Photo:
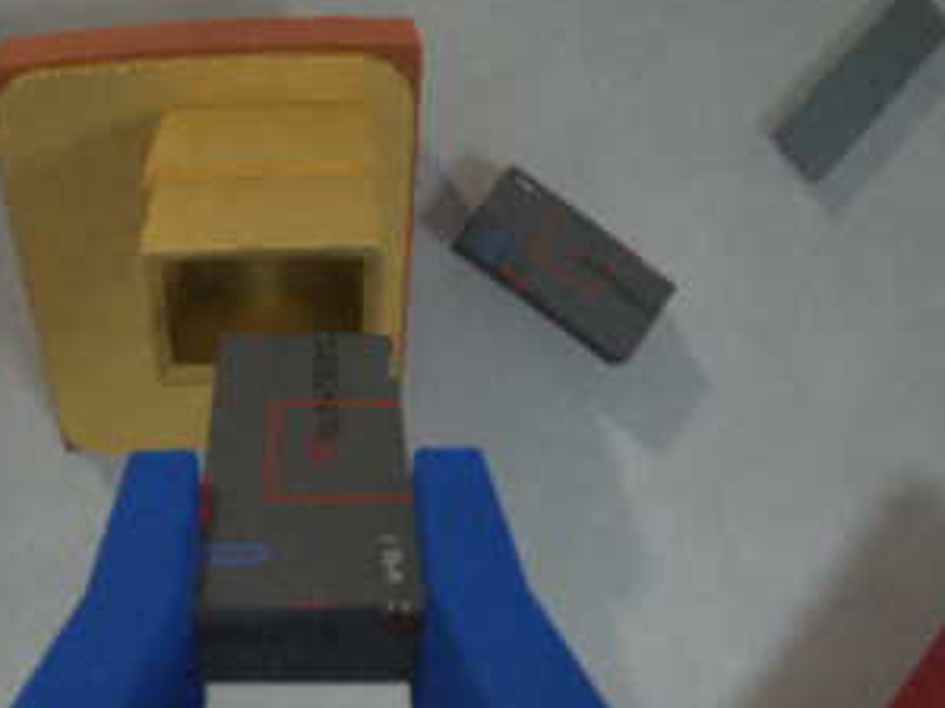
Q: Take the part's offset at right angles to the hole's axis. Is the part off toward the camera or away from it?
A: away
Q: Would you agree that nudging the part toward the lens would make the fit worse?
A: No
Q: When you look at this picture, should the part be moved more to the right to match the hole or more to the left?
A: left
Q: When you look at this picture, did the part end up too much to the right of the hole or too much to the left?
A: right
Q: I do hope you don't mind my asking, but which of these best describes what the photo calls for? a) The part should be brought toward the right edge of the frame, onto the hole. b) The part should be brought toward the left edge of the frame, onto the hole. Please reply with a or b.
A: b
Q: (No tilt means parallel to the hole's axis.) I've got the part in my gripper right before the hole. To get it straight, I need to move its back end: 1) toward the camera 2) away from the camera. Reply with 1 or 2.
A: 2
